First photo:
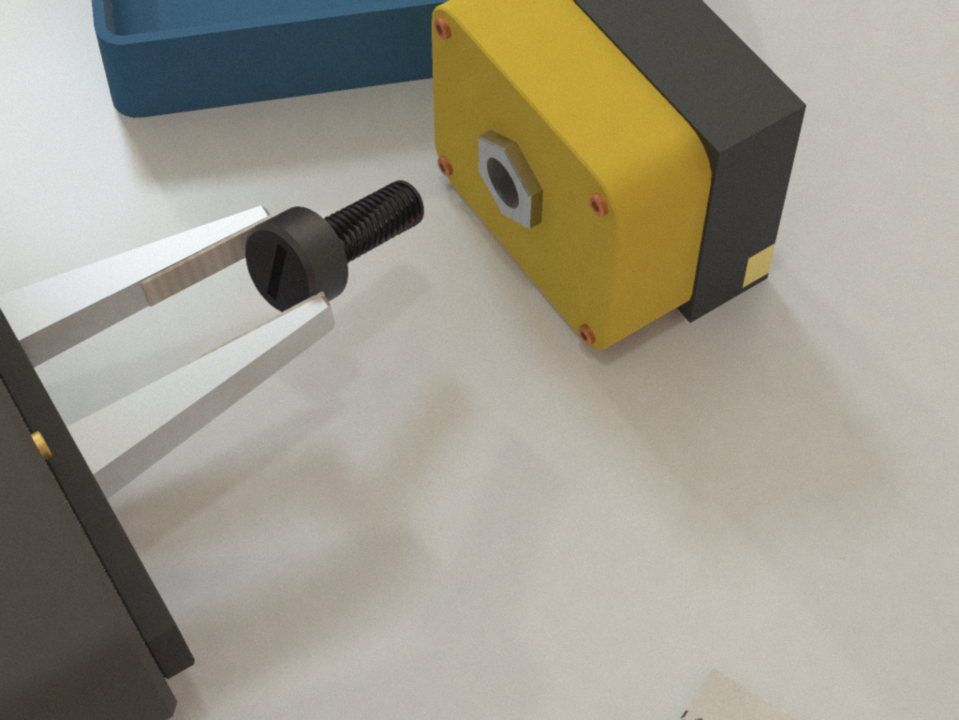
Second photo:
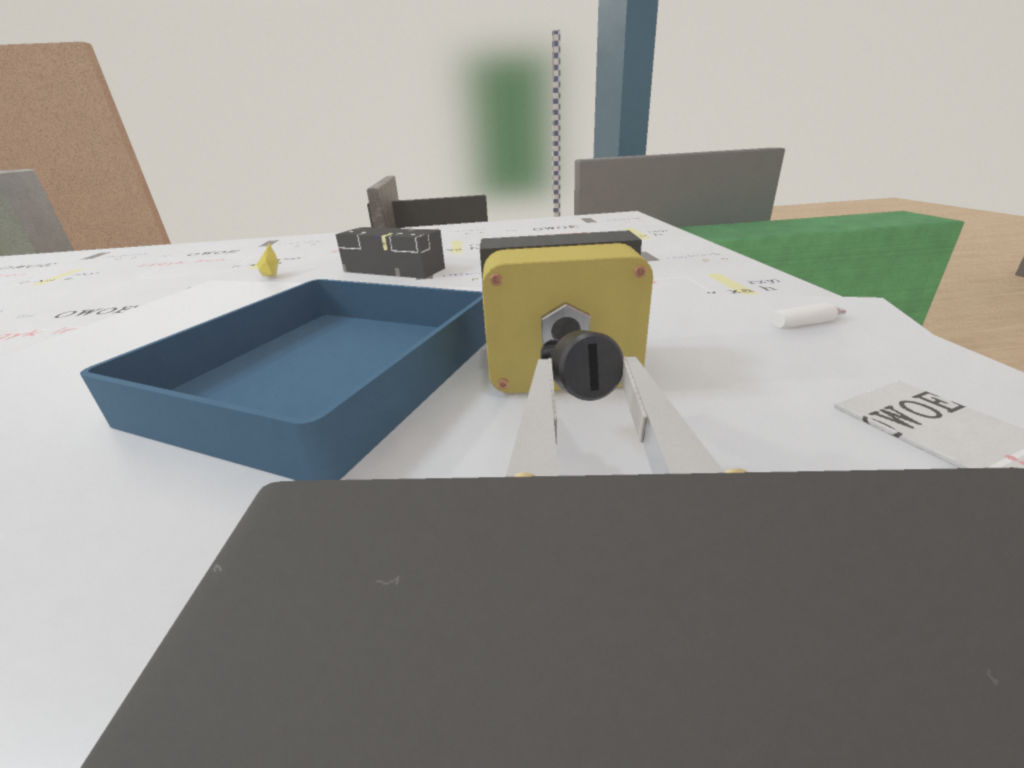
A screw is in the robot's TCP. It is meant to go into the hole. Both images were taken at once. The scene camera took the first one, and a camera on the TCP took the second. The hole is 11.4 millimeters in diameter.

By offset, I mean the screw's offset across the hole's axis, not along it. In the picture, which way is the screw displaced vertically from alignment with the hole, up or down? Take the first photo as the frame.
Up
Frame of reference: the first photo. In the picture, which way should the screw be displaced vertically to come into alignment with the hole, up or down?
Down
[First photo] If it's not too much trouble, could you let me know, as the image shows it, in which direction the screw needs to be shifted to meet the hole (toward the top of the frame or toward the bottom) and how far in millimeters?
Toward the bottom of the frame, 6 mm
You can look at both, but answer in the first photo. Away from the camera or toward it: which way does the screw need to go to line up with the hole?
toward
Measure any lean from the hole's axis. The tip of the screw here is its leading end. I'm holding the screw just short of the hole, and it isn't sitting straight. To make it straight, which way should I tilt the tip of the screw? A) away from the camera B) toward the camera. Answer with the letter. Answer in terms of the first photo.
B
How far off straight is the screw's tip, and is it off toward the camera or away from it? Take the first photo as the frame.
21°, away from the camera
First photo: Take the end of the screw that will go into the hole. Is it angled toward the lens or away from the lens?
Away from the lens
